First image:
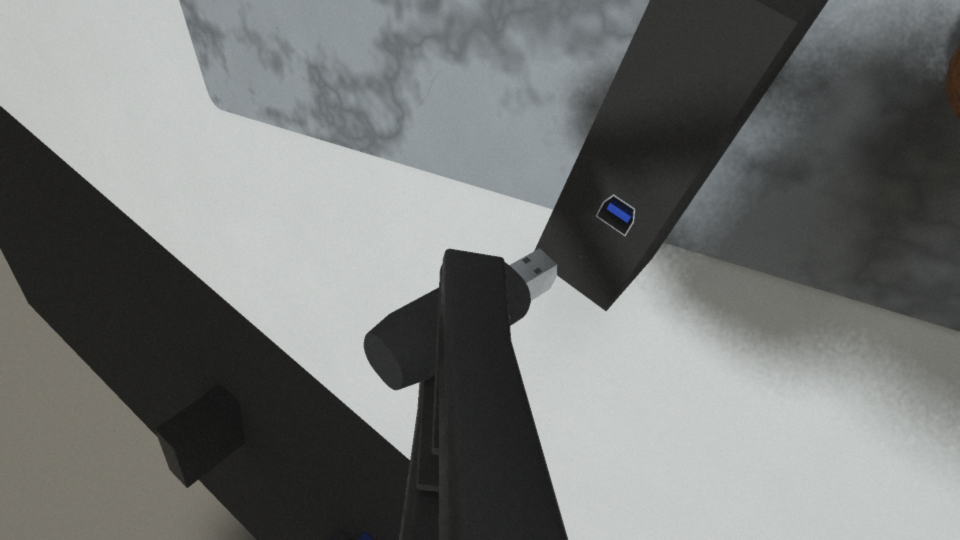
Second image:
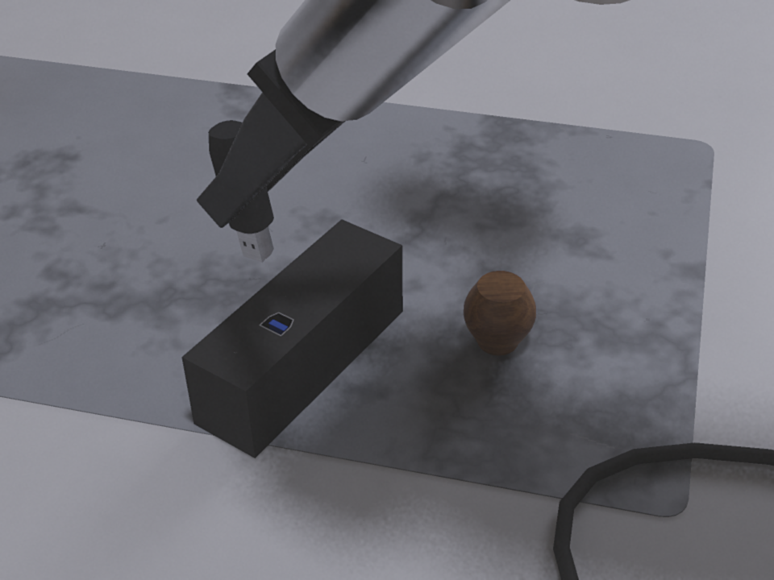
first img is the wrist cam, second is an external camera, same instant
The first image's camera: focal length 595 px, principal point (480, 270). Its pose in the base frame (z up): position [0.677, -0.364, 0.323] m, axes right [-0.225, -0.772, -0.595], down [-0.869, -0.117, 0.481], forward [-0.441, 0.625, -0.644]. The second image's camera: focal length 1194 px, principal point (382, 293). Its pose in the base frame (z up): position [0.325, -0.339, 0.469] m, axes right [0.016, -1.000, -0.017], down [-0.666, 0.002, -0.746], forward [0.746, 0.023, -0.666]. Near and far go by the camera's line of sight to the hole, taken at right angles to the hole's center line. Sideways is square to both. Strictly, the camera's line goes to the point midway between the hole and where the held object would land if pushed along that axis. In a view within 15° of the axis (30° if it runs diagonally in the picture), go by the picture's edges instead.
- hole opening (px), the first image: (617, 214)
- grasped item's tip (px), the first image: (543, 266)
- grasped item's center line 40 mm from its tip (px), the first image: (404, 348)
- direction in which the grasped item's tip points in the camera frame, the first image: [0.71, -0.39, 0.59]
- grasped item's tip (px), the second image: (260, 253)
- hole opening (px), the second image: (278, 323)
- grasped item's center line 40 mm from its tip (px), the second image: (231, 144)
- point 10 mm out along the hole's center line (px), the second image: (275, 301)
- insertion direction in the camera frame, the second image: [0.02, 0.75, 0.67]
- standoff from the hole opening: 30 mm
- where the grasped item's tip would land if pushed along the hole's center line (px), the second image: (267, 322)
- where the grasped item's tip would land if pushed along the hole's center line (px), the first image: (604, 211)

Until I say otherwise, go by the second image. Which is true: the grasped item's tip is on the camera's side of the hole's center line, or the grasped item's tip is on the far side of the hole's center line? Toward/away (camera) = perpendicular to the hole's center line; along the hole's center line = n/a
far side

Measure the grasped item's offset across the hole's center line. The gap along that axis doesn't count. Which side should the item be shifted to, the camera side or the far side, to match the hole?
The camera side, 1 mm.

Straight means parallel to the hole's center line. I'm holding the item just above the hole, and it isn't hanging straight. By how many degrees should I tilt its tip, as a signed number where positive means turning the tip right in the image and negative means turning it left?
-7°

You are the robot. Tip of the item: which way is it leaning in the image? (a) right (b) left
a

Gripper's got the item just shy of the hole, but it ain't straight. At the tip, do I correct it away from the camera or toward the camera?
Away

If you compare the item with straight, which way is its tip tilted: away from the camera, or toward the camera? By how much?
Toward the camera, 6 degrees

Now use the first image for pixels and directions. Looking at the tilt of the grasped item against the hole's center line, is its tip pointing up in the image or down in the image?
down

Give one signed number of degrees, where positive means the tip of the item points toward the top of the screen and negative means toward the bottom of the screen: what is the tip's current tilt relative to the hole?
-9
